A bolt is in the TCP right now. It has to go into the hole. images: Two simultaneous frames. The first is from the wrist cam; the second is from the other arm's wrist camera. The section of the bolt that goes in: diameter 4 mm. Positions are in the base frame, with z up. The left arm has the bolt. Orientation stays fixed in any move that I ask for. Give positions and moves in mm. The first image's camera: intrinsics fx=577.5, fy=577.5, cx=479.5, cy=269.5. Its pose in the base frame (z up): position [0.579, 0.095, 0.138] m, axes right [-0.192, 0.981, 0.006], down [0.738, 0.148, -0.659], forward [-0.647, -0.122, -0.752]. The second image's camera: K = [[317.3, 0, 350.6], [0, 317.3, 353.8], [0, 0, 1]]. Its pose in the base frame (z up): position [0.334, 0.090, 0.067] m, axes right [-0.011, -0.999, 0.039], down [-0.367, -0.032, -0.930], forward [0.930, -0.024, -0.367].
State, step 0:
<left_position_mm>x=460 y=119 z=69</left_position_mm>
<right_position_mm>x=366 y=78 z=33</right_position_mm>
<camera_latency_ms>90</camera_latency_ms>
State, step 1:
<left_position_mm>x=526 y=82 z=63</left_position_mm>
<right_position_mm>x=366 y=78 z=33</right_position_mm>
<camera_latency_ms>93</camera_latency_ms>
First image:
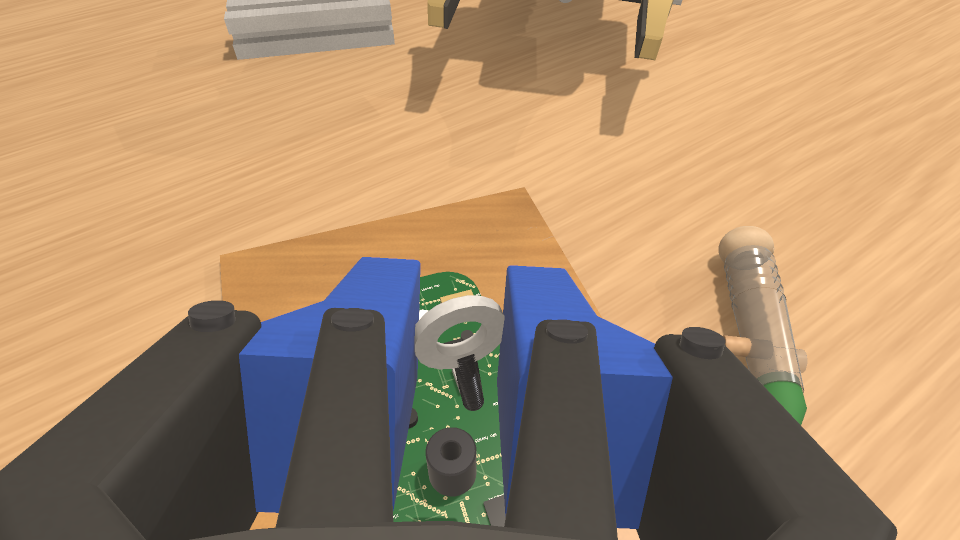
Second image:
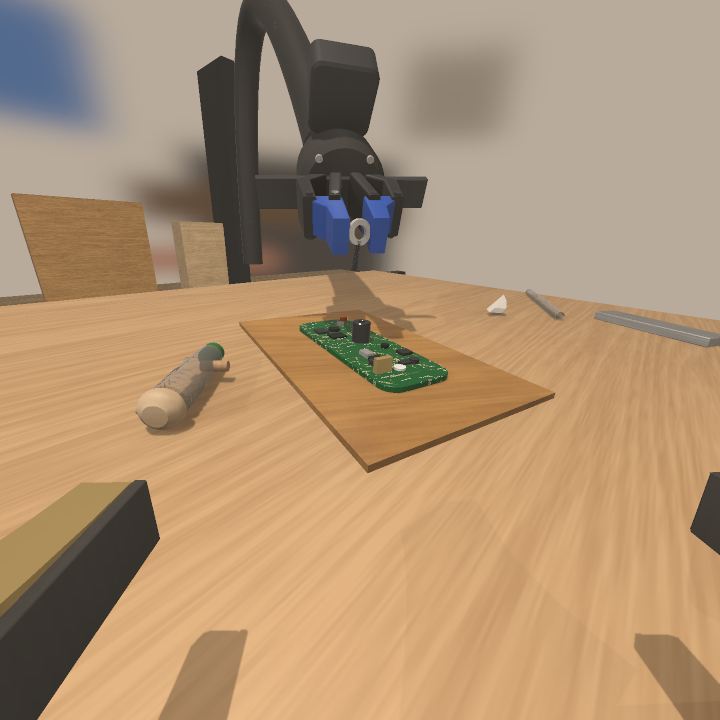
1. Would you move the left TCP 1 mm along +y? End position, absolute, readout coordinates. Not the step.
x=526 y=83 z=63

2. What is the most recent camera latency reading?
93 ms
